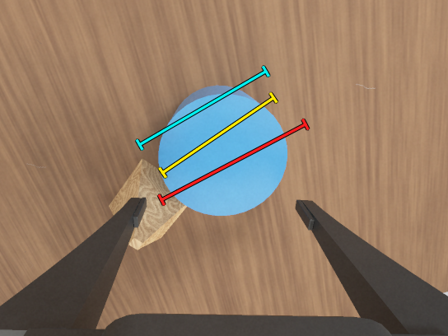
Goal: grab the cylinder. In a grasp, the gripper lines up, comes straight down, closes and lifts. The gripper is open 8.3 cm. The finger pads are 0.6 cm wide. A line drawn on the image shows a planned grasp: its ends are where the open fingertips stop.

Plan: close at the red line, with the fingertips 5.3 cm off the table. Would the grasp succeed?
No.
